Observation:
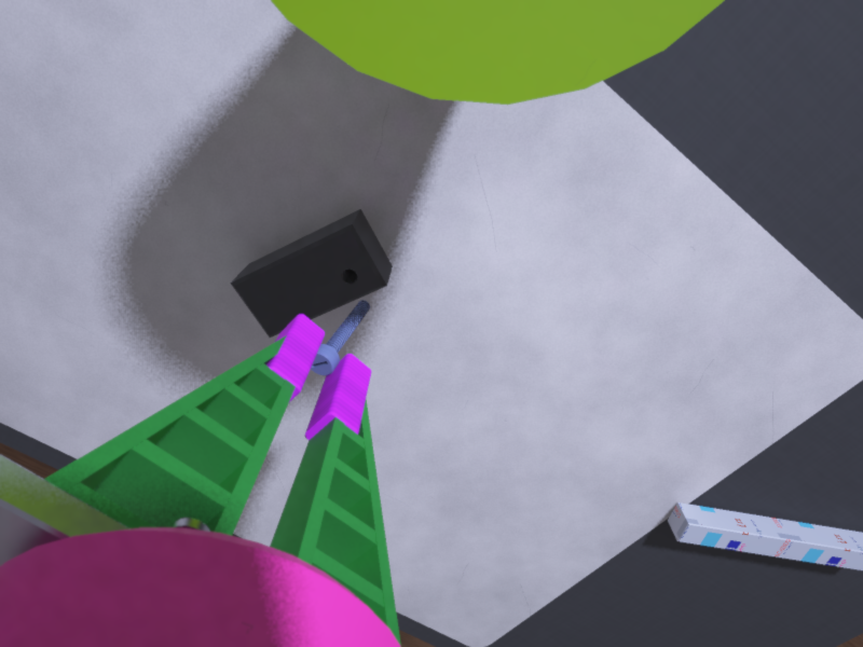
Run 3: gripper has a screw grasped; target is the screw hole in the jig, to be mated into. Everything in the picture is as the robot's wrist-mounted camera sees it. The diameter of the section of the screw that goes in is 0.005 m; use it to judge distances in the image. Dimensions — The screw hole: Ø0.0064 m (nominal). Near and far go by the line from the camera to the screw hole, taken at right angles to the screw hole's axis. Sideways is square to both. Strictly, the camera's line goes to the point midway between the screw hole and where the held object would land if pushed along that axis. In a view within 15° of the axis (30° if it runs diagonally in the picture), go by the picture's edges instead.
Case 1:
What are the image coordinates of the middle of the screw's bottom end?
(364, 305)
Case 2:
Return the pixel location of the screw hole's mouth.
(349, 276)
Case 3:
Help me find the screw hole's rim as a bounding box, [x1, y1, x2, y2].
[342, 269, 357, 283]
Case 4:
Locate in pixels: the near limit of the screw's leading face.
(366, 300)
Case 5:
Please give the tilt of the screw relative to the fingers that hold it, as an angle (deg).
17°
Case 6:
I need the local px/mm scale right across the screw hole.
2.4
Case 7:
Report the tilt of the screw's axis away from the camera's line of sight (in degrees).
39°
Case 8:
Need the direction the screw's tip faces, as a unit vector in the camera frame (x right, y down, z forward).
[0.28, -0.53, 0.80]
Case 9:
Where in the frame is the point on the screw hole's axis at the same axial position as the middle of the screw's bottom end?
(338, 301)
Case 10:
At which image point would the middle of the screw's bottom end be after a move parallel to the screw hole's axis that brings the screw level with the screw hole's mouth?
(373, 280)
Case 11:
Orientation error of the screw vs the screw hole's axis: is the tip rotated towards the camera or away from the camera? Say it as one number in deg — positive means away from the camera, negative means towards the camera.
-11
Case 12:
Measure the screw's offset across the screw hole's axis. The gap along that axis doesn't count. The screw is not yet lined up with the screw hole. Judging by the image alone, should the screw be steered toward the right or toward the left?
Toward the left
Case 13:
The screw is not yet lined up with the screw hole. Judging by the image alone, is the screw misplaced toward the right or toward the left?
Toward the right
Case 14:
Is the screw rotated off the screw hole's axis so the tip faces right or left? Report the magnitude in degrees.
right, 11°
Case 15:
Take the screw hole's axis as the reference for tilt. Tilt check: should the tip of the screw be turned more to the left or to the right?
left
